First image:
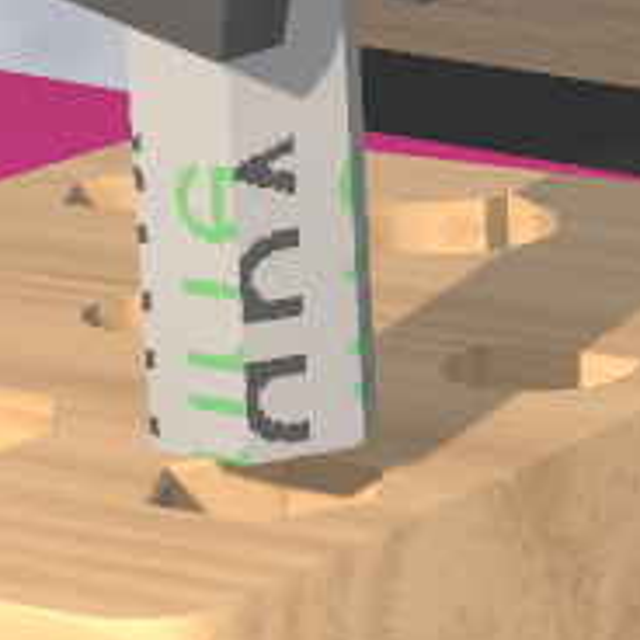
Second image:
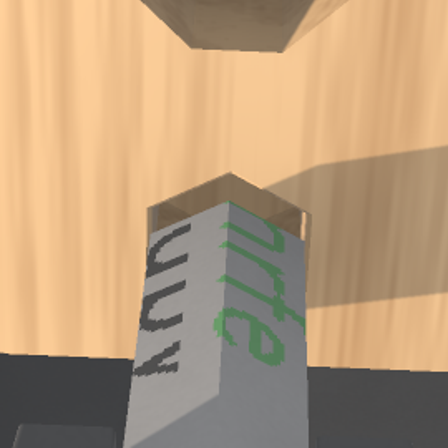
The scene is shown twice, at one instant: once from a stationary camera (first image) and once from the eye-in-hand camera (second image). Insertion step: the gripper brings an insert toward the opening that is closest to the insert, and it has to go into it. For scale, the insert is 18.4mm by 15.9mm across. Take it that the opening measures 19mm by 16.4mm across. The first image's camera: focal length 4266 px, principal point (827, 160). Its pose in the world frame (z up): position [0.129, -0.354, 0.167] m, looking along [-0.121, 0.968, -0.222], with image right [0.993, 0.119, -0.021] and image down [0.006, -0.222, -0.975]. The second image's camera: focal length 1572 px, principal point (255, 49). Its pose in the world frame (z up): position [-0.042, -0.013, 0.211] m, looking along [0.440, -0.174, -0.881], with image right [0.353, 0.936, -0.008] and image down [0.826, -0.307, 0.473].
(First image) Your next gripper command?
It's lined up and straight, so push it straight in.
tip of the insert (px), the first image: (266, 429)
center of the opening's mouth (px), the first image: (269, 481)
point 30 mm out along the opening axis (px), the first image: (249, 95)
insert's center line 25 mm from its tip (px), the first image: (248, 106)
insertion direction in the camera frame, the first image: [0.02, 0.97, 0.22]
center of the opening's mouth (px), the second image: (228, 250)
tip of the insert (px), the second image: (225, 273)
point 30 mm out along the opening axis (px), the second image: (220, 445)
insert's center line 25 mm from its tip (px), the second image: (217, 438)
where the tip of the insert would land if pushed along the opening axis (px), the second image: (226, 250)
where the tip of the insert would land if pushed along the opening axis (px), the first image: (268, 482)
